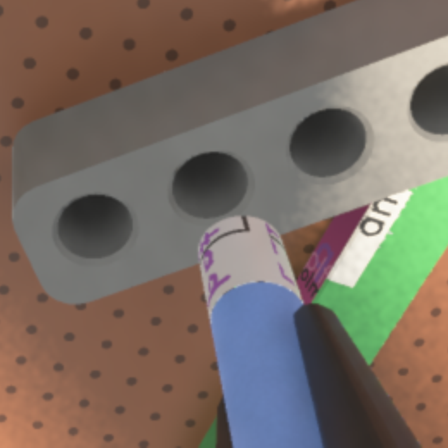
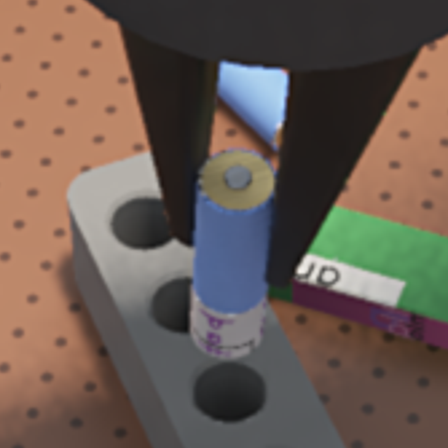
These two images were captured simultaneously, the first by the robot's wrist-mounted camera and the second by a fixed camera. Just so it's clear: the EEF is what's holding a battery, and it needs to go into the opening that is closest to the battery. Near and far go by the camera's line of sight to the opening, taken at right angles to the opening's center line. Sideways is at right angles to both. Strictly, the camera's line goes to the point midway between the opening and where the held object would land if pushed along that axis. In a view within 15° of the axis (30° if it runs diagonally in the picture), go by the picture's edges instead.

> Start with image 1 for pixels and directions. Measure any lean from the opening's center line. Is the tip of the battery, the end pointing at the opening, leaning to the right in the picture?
Yes
